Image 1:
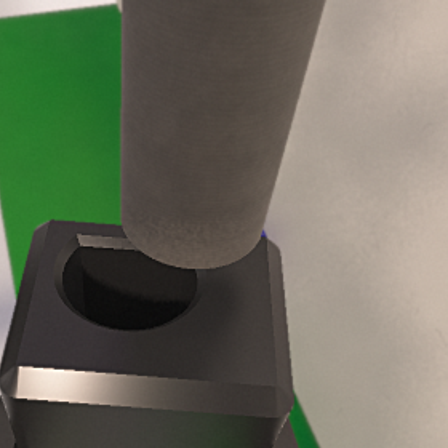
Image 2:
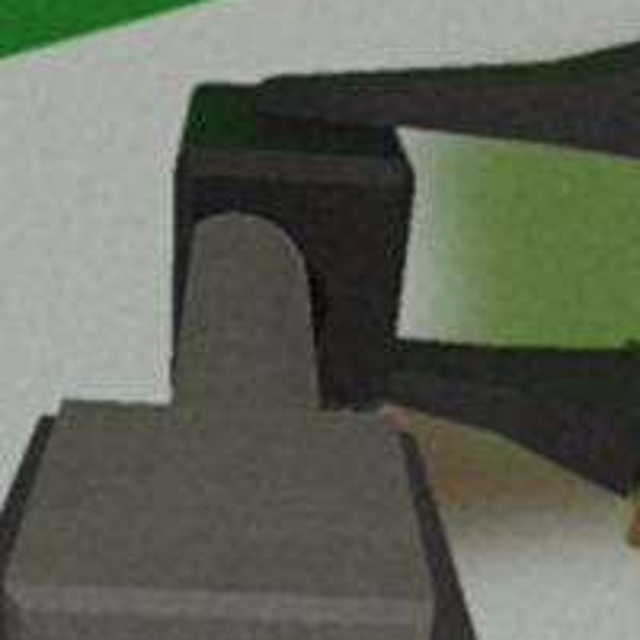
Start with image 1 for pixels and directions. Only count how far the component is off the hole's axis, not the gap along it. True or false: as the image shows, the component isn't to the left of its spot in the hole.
True

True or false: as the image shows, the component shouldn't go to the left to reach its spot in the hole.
False

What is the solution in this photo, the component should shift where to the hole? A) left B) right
A

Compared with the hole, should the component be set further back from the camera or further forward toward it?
Further forward

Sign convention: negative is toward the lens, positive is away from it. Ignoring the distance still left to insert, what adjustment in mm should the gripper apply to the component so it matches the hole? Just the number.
-3.0
